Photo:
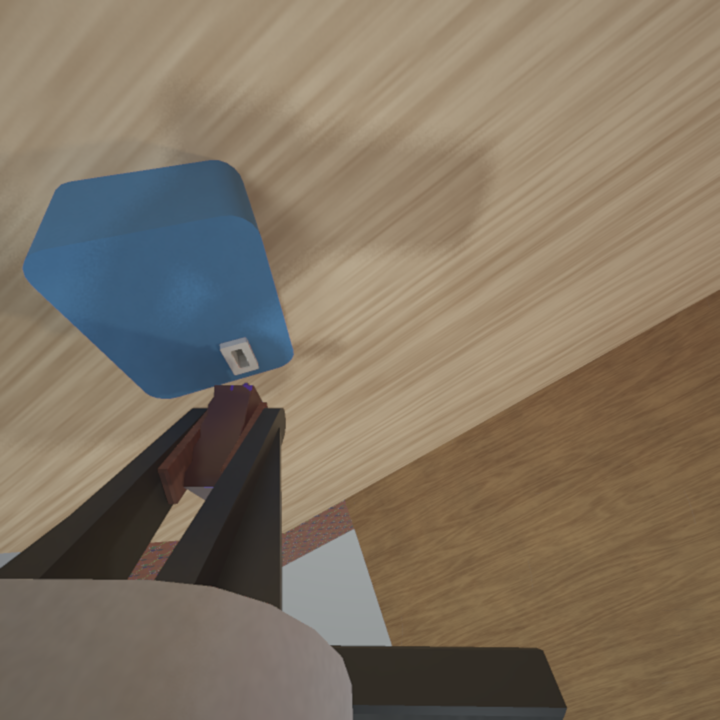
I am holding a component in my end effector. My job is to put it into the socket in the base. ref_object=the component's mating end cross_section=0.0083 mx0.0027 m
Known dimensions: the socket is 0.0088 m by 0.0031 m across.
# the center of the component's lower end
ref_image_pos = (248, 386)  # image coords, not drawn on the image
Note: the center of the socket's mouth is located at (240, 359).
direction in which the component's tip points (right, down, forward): [0.01, -0.80, 0.61]
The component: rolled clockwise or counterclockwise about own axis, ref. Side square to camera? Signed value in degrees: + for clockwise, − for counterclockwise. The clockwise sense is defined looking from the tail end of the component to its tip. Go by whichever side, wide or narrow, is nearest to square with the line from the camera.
-24
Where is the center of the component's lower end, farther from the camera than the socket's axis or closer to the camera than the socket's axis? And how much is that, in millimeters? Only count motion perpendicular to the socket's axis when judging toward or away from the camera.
4.9 mm farther
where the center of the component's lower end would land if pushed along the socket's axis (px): (245, 368)
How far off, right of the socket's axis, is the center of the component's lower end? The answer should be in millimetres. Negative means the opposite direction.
0.8
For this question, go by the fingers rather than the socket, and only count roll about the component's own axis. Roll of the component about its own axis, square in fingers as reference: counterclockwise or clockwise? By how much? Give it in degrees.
1° counterclockwise
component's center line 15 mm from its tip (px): (236, 431)
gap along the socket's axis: 7.0 mm
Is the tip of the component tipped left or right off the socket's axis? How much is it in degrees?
20° right
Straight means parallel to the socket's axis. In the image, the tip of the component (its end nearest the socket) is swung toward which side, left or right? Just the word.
right
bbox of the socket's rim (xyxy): [231, 349, 249, 368]
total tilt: 21°
